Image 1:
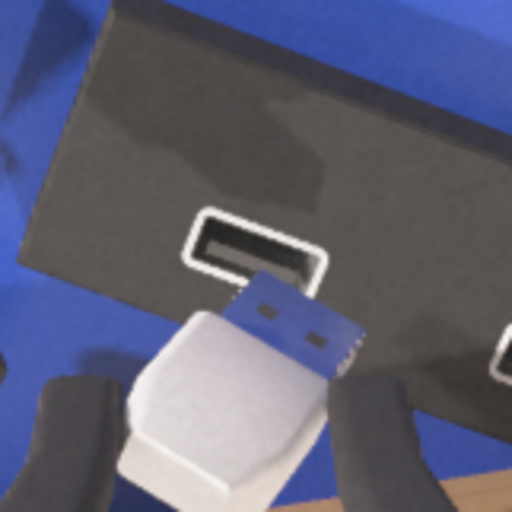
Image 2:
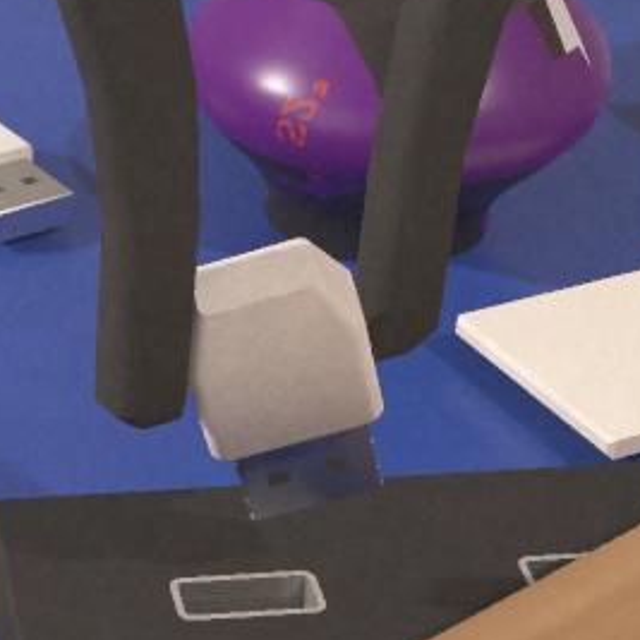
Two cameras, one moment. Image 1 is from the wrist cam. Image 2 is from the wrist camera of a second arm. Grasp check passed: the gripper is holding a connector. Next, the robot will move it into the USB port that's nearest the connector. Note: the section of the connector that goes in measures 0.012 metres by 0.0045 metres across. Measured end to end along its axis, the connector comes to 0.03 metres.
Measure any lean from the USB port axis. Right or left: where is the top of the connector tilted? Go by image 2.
left

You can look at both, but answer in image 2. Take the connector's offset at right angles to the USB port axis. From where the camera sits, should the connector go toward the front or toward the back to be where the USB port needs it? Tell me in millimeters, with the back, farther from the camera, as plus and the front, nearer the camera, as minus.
-1.3 mm

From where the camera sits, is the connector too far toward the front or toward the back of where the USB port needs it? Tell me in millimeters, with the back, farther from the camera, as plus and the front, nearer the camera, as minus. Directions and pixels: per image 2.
+1.3 mm

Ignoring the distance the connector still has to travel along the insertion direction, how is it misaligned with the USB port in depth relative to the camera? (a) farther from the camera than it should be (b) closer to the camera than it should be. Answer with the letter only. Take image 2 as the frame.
a

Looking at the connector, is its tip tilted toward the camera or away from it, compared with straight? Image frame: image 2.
away

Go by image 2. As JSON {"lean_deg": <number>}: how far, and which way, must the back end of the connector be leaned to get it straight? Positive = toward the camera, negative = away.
{"lean_deg": -23}

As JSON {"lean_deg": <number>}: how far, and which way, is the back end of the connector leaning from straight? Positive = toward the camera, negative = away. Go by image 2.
{"lean_deg": 23}

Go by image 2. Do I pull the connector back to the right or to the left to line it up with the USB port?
left

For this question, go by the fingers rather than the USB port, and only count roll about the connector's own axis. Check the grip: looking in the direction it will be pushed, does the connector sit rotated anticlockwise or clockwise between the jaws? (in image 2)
It sits rotated clockwise between the jaws.

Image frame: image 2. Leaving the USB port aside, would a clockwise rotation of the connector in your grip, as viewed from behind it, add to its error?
Yes
